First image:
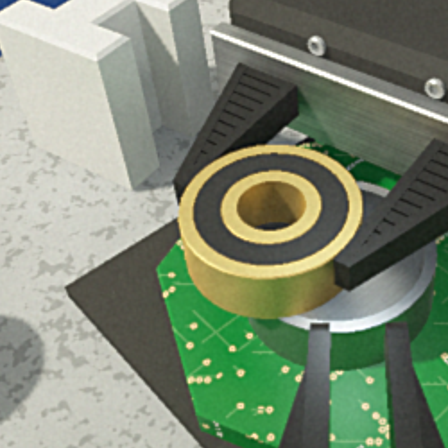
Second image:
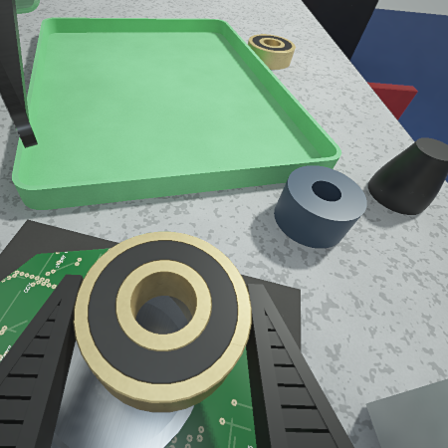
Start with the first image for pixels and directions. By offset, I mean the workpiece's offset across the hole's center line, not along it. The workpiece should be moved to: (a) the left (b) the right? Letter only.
b
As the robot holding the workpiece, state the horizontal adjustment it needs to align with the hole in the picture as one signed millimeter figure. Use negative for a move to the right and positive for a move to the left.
-14 mm
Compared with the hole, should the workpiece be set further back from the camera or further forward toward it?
Further forward
